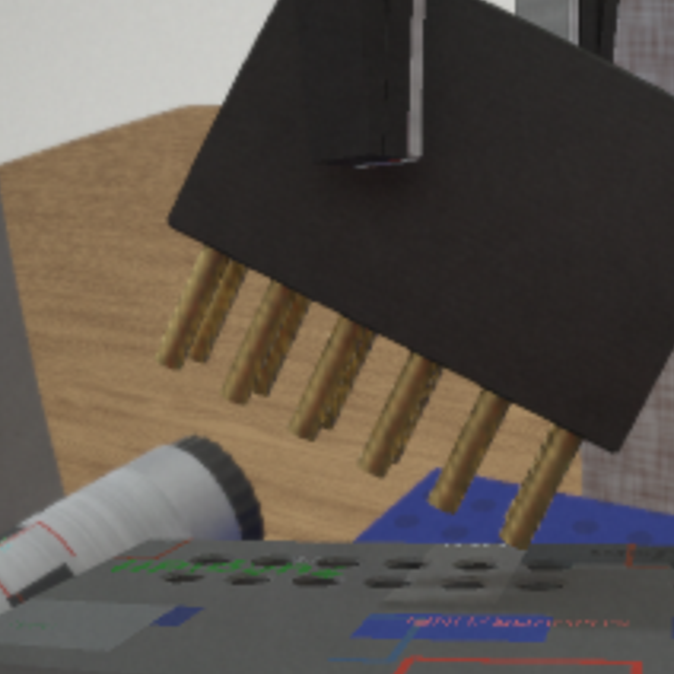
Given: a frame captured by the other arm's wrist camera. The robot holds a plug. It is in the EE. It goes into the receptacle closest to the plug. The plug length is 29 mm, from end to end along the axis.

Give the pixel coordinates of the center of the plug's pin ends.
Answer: [344, 446]
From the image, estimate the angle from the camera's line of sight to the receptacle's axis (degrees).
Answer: 76°
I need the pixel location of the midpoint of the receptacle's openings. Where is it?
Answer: [364, 571]
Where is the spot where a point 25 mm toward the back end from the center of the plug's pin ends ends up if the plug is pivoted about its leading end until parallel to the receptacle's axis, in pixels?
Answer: [341, 66]
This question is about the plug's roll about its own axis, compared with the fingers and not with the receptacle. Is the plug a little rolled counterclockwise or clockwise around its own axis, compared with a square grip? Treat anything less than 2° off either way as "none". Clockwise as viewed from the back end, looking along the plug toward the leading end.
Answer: Counterclockwise
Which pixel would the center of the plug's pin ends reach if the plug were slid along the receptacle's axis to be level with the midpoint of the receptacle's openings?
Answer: [351, 580]
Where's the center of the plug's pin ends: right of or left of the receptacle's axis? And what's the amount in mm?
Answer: Left, 0.9 mm
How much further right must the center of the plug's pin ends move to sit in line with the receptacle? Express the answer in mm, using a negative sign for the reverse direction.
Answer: 0.9
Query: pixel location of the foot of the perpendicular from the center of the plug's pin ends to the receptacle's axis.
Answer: [357, 441]
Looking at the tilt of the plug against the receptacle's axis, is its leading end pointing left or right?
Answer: Left
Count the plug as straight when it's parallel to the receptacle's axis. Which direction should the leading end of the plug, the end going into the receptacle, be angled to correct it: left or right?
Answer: right
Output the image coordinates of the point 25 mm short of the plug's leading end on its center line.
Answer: [518, 102]
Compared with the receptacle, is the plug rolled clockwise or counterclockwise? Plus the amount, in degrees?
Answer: Counterclockwise, 5°
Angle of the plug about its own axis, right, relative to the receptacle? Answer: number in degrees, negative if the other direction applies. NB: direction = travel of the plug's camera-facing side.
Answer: 5
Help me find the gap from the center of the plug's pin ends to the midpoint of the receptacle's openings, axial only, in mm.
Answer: 9.1 mm
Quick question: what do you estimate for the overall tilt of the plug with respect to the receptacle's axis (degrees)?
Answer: 28°
